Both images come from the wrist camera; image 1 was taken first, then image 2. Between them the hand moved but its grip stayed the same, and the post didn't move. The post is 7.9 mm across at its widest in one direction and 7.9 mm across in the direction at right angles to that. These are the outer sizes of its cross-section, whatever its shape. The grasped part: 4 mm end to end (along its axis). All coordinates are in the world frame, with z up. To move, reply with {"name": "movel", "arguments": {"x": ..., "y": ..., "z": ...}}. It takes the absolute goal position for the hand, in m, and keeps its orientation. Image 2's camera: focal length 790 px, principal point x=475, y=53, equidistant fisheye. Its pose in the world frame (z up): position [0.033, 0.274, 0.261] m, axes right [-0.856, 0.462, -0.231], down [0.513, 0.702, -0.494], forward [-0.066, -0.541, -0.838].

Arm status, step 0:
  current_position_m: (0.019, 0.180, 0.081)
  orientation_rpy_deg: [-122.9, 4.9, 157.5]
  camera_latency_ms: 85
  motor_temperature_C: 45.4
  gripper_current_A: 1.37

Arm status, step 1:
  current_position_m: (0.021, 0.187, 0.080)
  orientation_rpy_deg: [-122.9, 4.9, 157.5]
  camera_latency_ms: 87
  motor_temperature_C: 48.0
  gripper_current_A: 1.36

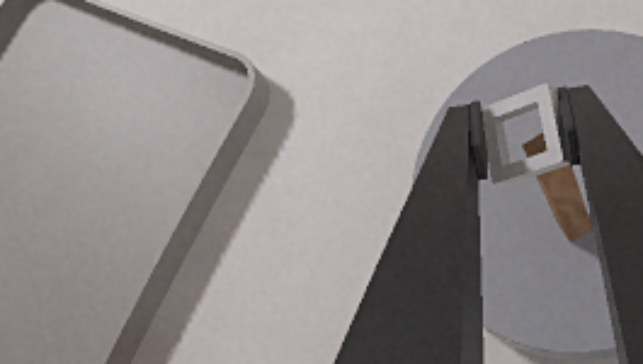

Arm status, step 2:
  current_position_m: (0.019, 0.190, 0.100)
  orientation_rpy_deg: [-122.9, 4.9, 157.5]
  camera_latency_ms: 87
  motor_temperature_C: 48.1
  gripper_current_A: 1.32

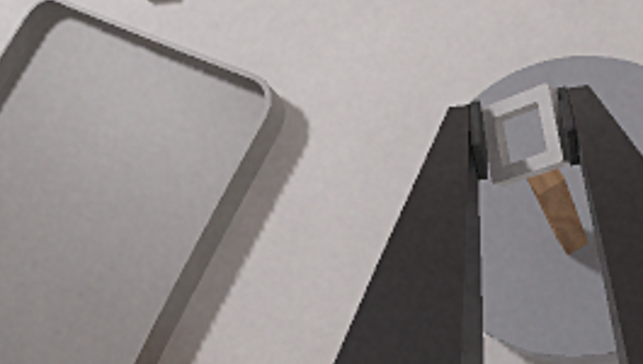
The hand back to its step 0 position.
{"name": "movel", "arguments": {"x": 0.019, "y": 0.180, "z": 0.081}}

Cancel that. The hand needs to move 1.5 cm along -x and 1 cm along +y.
{"name": "movel", "arguments": {"x": 0.004, "y": 0.200, "z": 0.100}}
